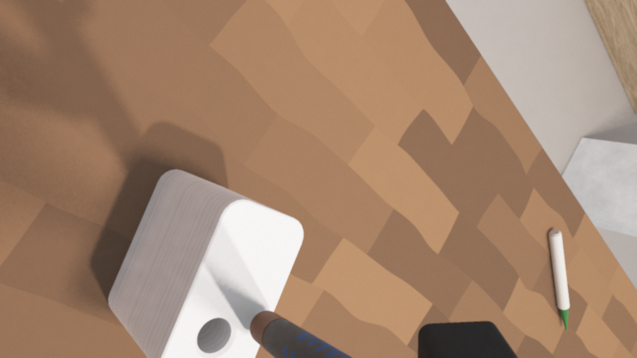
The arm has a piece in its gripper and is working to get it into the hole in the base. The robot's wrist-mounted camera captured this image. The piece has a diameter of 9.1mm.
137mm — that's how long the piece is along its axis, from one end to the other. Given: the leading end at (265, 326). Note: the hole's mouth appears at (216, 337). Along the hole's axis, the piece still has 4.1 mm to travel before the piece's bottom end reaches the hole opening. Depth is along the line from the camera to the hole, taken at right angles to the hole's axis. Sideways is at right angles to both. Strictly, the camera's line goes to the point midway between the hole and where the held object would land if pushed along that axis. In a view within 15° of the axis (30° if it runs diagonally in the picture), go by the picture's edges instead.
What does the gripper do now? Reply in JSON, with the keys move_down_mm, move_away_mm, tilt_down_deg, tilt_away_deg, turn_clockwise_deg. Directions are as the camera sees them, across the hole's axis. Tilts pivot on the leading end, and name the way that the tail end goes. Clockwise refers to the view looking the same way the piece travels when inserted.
{"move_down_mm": 10.2, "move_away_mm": -7.4, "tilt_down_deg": 0, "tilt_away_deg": 21, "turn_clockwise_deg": 0}
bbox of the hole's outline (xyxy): [198, 319, 233, 355]
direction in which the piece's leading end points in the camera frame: [-0.37, 0.06, 0.93]
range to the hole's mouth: 15.0 cm
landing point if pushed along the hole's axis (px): (257, 320)
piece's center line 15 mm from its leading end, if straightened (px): (295, 351)
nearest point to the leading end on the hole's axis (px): (223, 343)
